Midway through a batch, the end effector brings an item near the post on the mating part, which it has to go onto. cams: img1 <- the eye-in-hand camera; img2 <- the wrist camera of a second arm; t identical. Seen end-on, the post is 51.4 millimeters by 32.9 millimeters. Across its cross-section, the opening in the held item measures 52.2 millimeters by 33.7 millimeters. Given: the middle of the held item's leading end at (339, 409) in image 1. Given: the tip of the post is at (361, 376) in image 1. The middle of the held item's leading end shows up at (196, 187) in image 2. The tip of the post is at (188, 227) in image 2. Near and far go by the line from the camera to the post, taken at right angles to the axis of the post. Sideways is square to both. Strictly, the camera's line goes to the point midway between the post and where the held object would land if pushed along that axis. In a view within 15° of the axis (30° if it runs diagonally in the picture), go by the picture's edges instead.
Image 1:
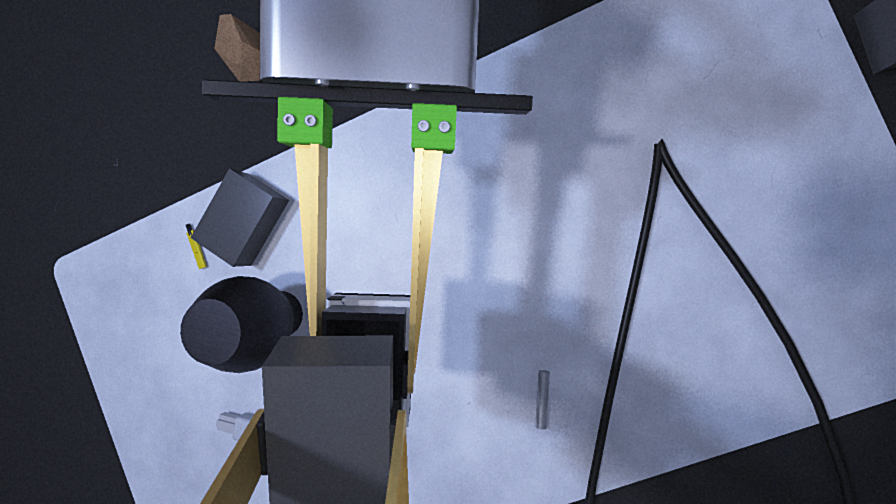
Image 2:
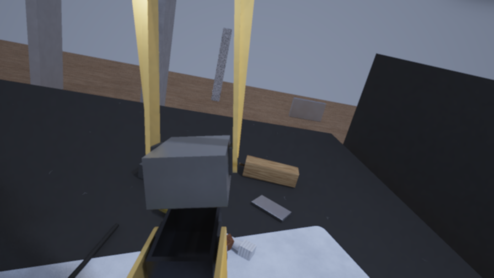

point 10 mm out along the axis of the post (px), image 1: (358, 383)
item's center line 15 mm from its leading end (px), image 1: (333, 432)
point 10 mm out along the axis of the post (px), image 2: (187, 212)
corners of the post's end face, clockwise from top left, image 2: (170, 201), (221, 201), (212, 261), (145, 261)
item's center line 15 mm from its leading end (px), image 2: (194, 162)
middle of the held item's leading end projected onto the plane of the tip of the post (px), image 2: (198, 220)
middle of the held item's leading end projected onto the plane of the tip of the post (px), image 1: (348, 391)

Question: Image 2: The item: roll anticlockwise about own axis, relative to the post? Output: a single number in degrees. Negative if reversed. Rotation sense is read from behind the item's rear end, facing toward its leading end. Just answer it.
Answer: 1

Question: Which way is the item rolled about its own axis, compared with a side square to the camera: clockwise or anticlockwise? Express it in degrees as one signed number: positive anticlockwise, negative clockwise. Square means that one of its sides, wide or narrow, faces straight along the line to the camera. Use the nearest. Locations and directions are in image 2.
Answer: -10

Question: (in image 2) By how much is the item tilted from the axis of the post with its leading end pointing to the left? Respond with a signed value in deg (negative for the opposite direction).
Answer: 1

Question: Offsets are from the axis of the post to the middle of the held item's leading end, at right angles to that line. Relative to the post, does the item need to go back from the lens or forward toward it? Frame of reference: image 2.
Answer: Forward toward the lens, 5.1 mm.

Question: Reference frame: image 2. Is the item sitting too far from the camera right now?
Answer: Yes

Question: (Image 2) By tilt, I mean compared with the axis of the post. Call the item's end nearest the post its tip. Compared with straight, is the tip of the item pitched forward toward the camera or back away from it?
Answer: The tip is pitched forward toward the camera.

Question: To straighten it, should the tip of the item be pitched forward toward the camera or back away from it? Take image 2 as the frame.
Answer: The tip should be pitched back away from the camera.

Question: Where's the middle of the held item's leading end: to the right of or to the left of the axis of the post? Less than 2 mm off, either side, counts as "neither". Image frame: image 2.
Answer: right

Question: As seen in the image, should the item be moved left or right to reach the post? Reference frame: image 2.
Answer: Left

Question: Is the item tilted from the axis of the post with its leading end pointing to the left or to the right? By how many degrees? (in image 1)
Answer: left, 6°

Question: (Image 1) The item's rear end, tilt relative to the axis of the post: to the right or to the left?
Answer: right
